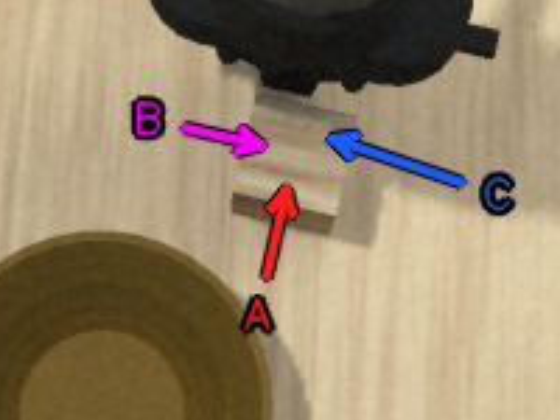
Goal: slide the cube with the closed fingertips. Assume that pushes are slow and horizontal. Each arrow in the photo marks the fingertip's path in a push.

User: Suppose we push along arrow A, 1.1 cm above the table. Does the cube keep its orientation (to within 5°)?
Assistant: Yes.

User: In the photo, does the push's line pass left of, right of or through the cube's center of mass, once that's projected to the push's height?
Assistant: Through it

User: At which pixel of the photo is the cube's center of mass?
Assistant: (292, 165)

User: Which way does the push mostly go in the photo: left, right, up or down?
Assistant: up

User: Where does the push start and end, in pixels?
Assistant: From (266, 276) to (286, 189)
